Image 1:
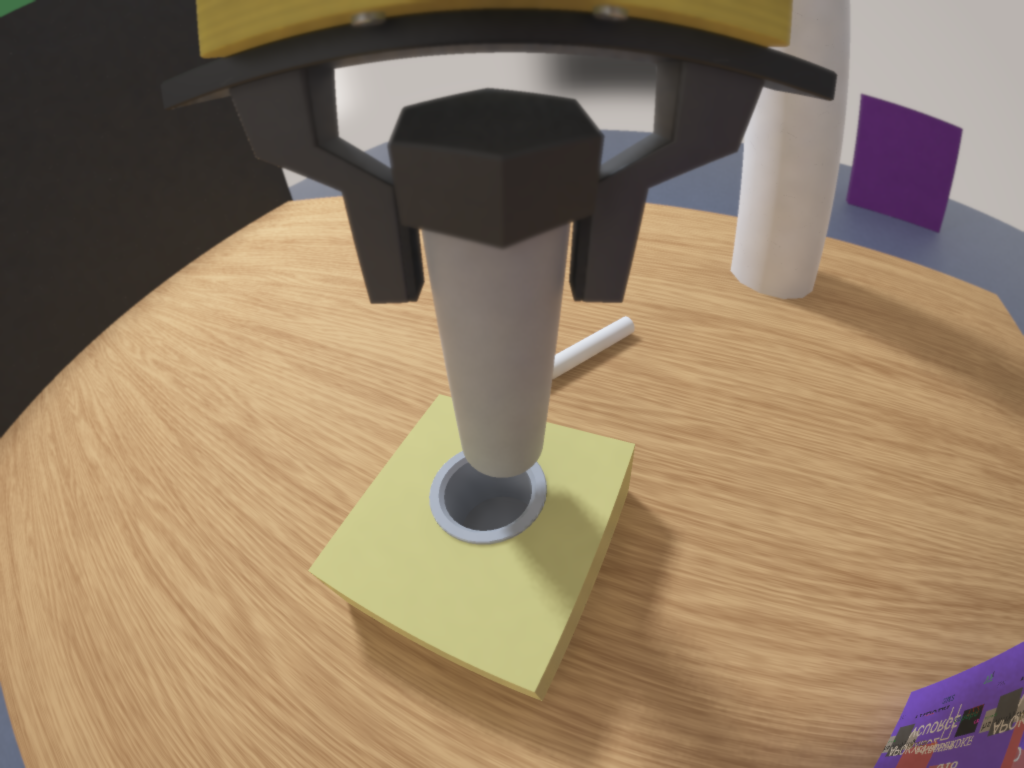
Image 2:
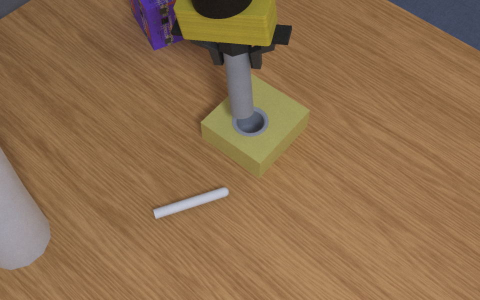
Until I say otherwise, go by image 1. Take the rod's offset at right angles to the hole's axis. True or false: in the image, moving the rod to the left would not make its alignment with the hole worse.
True
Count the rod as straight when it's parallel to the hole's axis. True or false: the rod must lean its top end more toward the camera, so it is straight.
False
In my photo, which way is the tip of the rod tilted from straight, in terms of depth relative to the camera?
Away from the camera
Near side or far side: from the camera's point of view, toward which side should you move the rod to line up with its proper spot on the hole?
Near side
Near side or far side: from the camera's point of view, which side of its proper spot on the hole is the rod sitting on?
Far side
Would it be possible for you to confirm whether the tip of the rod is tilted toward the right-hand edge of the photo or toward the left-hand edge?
It is tilted toward the left-hand edge.
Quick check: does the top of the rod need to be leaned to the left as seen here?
Yes.
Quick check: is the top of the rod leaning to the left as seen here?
No.
